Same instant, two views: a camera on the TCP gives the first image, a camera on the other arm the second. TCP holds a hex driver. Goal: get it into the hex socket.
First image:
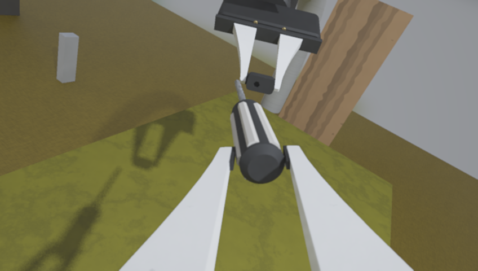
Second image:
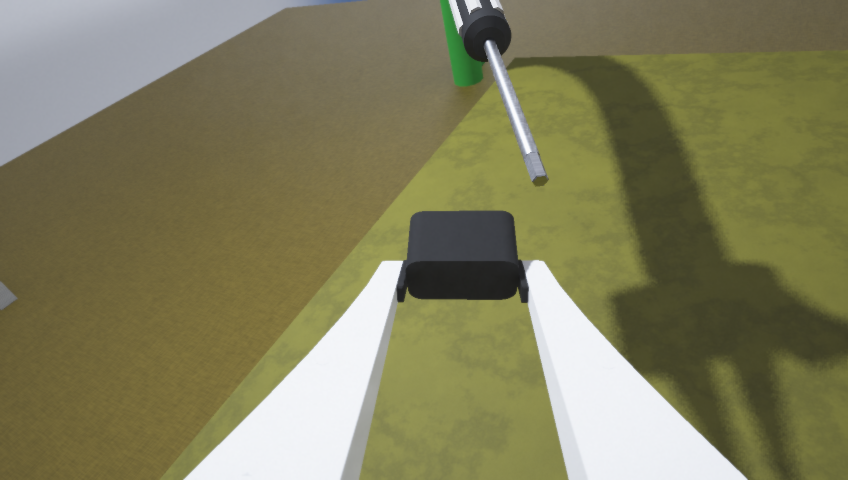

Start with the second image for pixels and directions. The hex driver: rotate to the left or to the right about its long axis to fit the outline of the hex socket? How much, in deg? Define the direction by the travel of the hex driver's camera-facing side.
1° right
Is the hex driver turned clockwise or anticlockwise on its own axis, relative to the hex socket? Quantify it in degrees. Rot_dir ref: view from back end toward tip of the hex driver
1° clockwise
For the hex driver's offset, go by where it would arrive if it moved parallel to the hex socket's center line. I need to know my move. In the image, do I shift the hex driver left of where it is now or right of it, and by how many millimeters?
Left of it, 18 mm
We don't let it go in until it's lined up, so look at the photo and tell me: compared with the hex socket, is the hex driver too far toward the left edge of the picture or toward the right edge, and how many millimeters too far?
Toward the right edge, 18 mm
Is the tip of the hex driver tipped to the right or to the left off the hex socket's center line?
Right
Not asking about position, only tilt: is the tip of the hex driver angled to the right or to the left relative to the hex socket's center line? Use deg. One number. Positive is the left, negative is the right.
-8
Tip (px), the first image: [237, 82]
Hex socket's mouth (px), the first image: [256, 84]
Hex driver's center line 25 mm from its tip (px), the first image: [239, 89]
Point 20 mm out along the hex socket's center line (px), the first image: [256, 89]
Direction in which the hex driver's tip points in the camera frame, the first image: [-0.08, -0.40, 0.91]
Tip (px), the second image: [540, 181]
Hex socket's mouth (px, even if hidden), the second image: [476, 232]
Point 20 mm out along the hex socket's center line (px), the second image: [474, 180]
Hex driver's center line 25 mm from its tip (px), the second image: [520, 127]
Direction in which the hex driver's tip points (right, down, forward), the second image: [0.09, 0.73, -0.68]
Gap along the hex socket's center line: 17 mm
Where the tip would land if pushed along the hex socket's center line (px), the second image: [548, 227]
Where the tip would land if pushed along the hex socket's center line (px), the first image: [238, 78]
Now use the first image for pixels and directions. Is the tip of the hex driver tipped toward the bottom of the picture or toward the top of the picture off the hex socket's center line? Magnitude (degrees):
2° up
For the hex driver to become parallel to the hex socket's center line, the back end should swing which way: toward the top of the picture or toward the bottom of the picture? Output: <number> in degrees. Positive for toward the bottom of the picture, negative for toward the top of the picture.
-2
